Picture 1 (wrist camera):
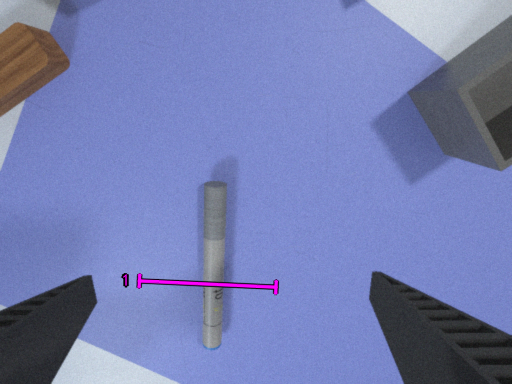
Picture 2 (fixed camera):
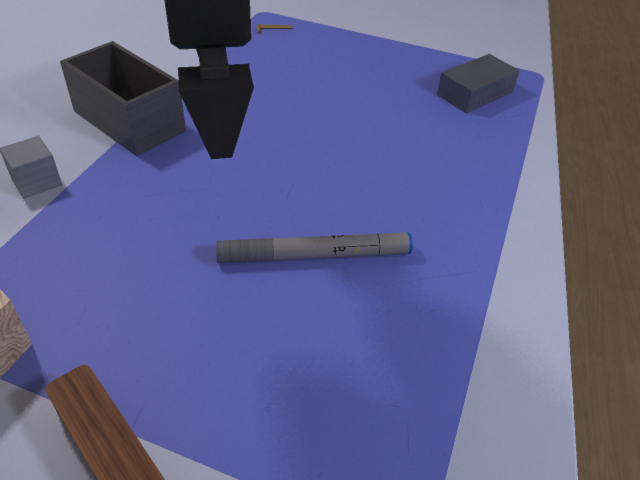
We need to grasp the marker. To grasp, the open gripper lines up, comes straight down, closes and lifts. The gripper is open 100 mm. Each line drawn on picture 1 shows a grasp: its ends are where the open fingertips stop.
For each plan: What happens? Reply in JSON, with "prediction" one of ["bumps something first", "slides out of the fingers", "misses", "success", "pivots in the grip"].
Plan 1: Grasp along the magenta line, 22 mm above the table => {"prediction": "misses"}
